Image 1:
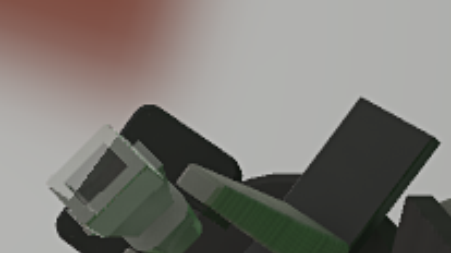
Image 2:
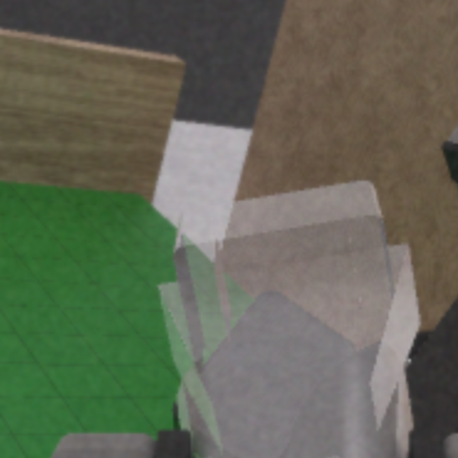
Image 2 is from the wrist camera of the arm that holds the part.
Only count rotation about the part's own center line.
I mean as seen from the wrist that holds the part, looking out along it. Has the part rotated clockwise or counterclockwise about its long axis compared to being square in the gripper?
Counterclockwise

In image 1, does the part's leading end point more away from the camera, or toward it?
Toward

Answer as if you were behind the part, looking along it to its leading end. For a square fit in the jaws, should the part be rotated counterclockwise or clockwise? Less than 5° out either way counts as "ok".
Clockwise

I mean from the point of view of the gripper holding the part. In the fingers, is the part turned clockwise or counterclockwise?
Counterclockwise

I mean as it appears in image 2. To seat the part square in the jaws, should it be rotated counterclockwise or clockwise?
Clockwise

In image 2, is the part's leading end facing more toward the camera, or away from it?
Away
